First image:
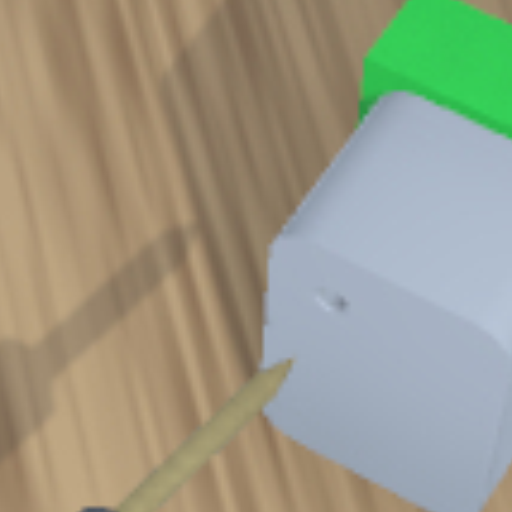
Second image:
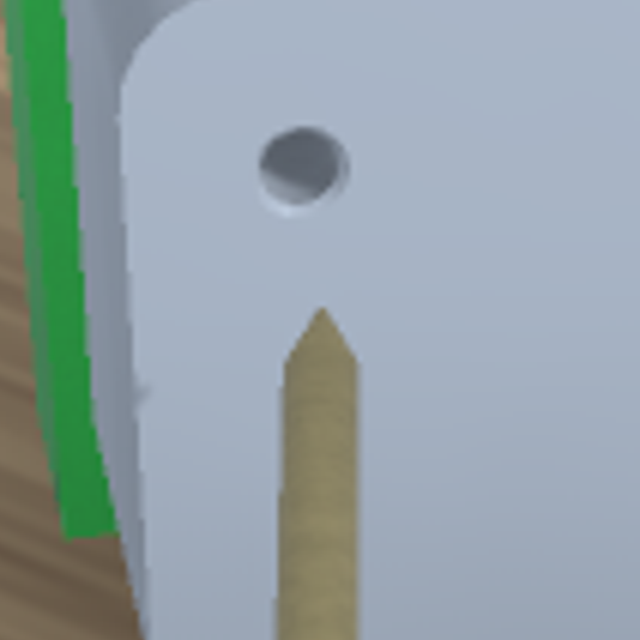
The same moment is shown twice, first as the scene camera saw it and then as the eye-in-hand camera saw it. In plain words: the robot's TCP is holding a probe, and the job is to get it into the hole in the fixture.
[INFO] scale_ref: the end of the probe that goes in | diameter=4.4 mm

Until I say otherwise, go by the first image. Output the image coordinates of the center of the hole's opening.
(330, 300)

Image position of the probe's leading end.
(293, 358)

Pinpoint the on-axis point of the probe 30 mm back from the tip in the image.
(155, 490)

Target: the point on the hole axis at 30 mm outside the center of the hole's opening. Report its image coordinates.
(223, 449)

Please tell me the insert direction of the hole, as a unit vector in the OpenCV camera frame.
[0.52, -0.72, 0.46]

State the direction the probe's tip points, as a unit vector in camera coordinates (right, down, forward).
[0.66, -0.63, 0.41]

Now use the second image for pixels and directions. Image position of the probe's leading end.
(322, 312)

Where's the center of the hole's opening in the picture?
(300, 172)

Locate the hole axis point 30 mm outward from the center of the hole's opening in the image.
(393, 453)

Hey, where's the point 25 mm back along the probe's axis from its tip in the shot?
(318, 564)

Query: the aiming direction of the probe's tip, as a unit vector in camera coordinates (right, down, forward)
[-0.01, -0.70, 0.71]

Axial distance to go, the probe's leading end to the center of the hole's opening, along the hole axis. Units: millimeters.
9 mm

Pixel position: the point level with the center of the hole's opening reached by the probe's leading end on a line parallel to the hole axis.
(295, 229)

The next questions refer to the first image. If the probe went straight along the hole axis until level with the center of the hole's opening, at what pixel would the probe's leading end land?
(326, 313)

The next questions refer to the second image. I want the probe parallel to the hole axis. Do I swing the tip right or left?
left

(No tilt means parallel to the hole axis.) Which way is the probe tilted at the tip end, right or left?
Right

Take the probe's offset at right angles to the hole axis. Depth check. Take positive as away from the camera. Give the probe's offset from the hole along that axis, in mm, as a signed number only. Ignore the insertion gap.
+3

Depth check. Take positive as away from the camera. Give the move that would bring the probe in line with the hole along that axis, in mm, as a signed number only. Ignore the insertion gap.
-3

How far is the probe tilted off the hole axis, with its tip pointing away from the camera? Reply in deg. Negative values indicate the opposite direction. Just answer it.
2.7

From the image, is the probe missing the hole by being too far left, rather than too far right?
Yes

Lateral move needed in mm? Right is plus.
1 mm
